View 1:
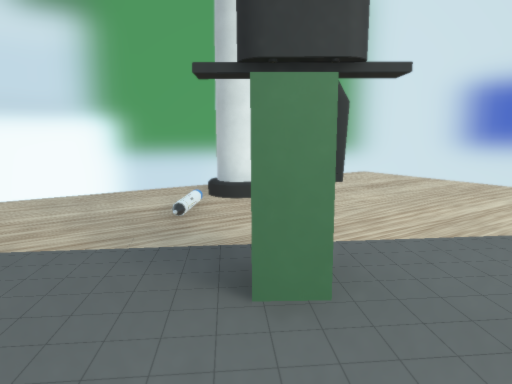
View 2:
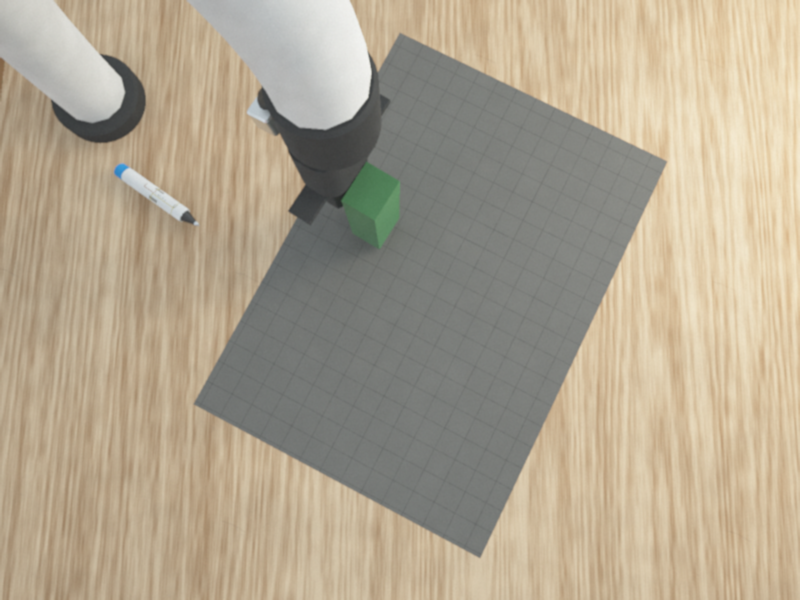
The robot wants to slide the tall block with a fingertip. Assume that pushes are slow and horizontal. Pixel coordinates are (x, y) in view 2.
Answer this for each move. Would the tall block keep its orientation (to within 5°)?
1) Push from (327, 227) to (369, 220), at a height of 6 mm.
Yes.
